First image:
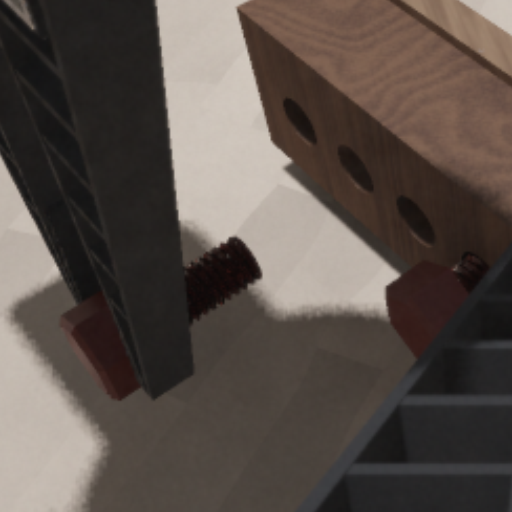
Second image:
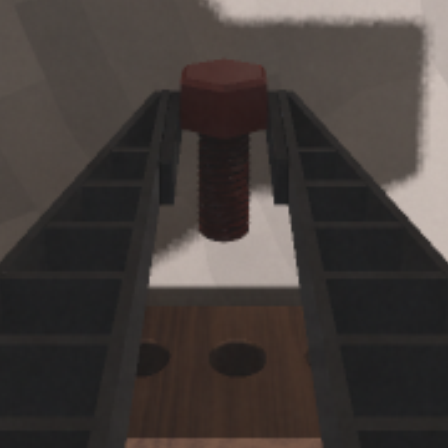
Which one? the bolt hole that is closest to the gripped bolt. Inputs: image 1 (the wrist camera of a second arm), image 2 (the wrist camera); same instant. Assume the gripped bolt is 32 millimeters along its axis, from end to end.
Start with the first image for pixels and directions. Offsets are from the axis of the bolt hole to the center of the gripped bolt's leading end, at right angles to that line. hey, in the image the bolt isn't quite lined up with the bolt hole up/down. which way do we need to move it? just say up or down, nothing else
up

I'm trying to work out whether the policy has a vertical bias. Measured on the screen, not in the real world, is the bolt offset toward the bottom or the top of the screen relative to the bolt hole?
Bottom
